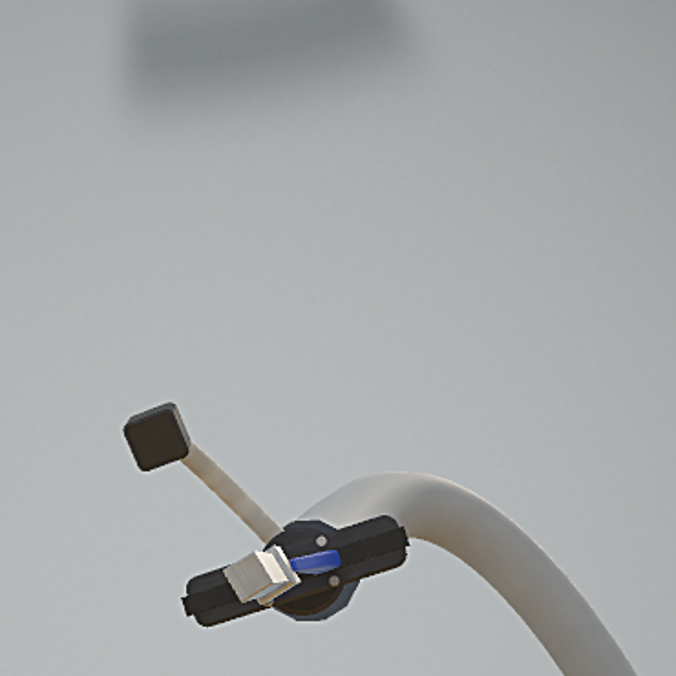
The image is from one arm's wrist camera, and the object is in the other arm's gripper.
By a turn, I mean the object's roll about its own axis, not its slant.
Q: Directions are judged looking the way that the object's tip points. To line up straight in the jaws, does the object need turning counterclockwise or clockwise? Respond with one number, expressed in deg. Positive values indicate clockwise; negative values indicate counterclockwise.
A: -13.7
